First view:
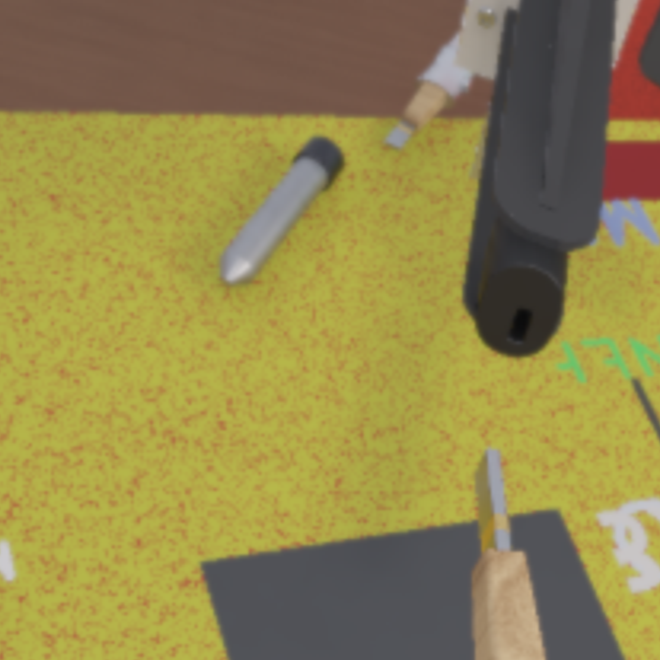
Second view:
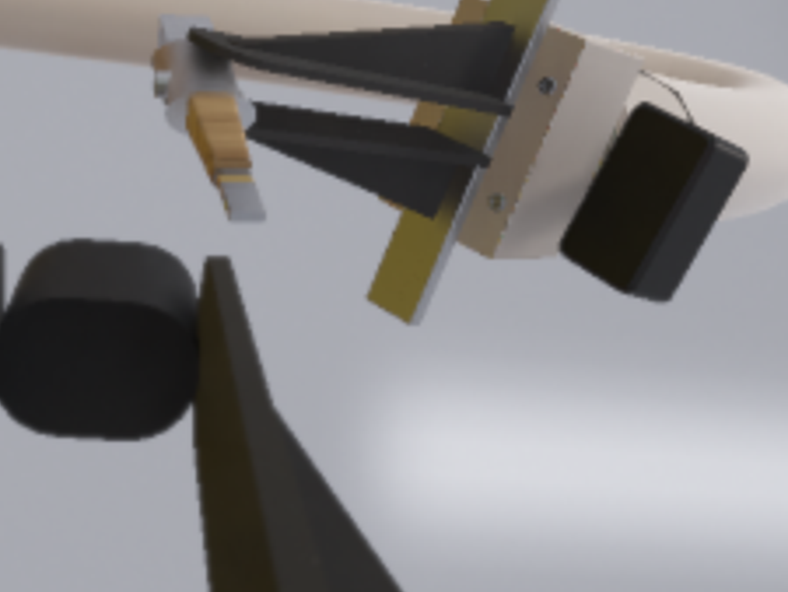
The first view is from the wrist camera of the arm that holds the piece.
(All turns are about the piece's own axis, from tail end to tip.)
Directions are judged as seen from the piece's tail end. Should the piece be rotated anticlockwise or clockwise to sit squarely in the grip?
anticlockwise

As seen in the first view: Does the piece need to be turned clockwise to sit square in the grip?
no

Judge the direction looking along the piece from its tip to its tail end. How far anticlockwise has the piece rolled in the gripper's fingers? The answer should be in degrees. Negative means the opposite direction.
18.2

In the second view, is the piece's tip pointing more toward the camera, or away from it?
toward
